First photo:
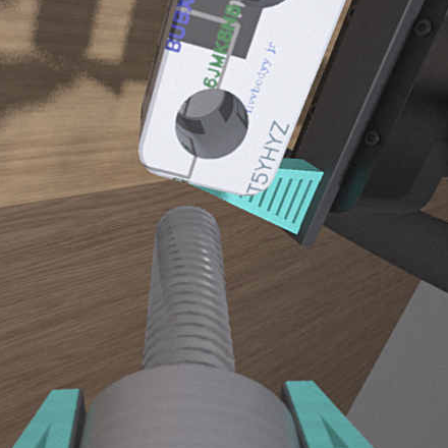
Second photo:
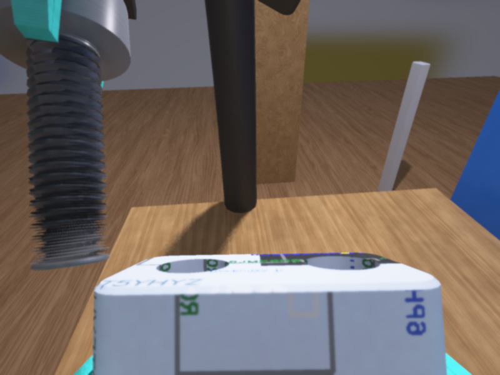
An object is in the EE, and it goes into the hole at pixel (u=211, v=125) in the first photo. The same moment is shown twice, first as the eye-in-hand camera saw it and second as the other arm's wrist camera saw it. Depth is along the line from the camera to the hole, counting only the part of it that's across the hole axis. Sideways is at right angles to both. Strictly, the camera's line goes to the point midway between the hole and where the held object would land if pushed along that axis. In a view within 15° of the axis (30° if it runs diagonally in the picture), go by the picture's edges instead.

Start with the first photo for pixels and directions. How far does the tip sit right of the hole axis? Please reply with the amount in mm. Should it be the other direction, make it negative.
-11.9
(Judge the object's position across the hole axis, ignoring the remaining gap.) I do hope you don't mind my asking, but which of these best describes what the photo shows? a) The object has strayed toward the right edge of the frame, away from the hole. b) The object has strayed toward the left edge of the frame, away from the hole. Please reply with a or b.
b
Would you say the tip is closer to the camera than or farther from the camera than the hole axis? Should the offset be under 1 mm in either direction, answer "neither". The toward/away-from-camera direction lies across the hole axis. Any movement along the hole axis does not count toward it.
Farther
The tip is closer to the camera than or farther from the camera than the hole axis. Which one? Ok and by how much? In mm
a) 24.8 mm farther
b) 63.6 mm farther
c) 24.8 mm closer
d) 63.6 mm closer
a
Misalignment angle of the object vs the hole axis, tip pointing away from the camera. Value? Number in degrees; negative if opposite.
-3
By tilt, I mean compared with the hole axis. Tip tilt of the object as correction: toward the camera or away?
As correction, the tip should be tilted 3° away from the camera.
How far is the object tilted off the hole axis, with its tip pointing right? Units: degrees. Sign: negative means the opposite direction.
+5
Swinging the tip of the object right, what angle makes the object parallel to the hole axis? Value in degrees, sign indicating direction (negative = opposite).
-5
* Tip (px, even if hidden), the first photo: (187, 231)
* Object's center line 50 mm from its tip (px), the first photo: (188, 419)
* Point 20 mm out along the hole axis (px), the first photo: (225, 155)
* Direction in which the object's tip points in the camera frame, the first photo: [0.06, -0.45, 0.89]
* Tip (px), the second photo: (72, 264)
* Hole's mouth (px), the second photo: (193, 265)
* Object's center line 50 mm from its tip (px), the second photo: (66, 62)
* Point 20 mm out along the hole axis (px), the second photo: (193, 181)
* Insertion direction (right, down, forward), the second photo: [0.02, 1.00, -0.08]
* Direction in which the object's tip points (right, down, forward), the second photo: [0.11, 0.99, -0.13]
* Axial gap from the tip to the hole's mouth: 1.2 mm
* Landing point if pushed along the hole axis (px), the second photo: (72, 269)
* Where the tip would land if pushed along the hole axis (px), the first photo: (187, 228)
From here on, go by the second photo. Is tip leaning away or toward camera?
toward
